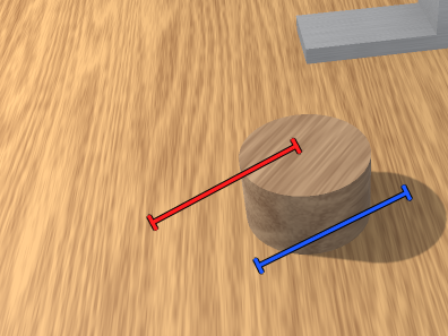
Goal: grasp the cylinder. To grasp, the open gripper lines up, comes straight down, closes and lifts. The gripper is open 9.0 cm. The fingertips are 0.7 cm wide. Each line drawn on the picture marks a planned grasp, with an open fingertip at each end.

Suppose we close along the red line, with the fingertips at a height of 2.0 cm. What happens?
A finger hits the cylinder on the way in.
